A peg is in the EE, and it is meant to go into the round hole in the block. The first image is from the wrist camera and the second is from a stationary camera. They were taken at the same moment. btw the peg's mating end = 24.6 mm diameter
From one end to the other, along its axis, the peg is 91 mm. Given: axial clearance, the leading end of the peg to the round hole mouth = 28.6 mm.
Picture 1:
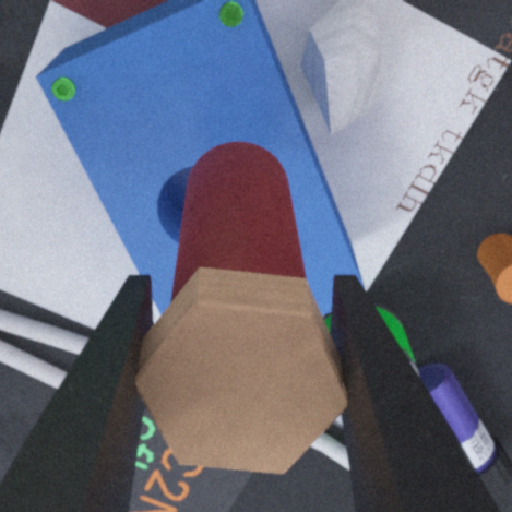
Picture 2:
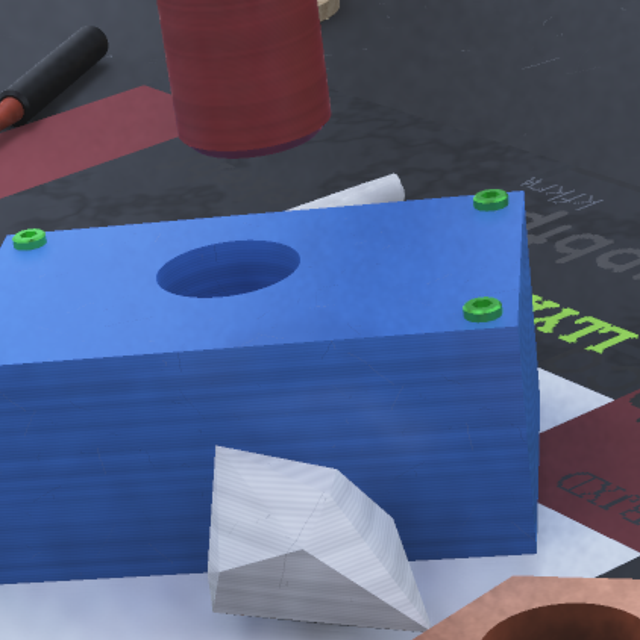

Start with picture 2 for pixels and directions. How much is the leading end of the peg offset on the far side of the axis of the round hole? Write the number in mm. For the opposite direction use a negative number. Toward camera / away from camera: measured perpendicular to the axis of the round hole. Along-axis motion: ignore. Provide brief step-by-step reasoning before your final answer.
Picture 2: leading end at (256, 134), round hole at (228, 268)
Picture 1: leading end at (237, 189), round hole at (201, 208)
Let g be the gap along the axis, d the offset away from picture 2's camera, and s the offset to the right in picture 2
s ≈ 7.6 mm
In picture 2 it looks 20.3 mm out along the axis: 0.93 g + 0.37 d = 20.3
In picture 1 it looks 8.1 mm across the axis (right is positive): -0.76 d - 0.65 s = 8.1
Solving: g = 28.7 mm, d = -17.2 mm
=> -17.2
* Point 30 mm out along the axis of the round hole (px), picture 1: (196, 251)
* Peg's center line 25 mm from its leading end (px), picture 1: (238, 227)
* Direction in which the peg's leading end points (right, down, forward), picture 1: [-0.01, -0.46, 0.89]
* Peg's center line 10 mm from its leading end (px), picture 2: (247, 74)
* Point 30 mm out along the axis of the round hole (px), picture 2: (203, 100)
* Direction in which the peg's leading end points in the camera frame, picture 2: [0.15, 0.86, 0.48]
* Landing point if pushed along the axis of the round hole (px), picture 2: (278, 299)
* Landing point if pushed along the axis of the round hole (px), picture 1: (238, 154)
